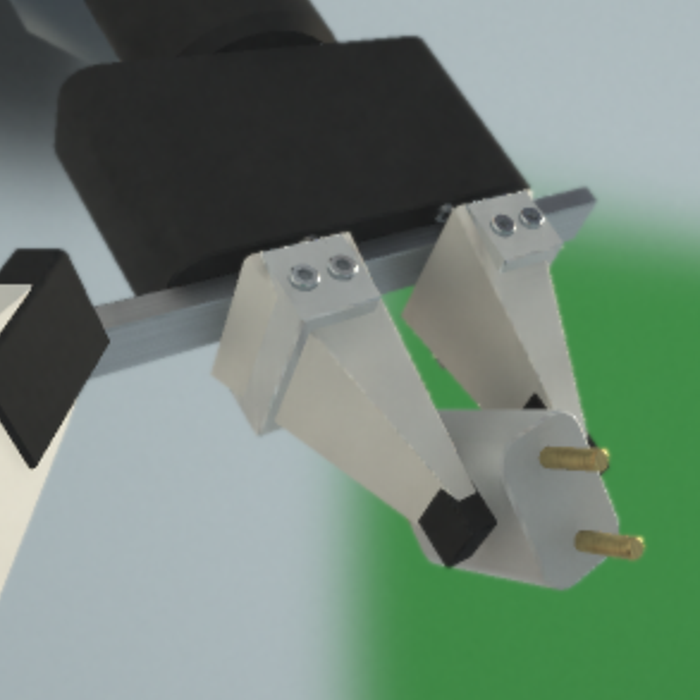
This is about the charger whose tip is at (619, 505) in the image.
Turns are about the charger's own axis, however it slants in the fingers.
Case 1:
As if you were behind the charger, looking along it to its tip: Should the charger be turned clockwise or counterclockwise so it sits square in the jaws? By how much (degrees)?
9° counterclockwise
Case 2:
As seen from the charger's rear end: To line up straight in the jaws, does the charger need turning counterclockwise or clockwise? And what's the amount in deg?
9° counterclockwise
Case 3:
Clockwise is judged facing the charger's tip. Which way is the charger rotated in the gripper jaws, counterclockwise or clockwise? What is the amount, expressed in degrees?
9° counterclockwise
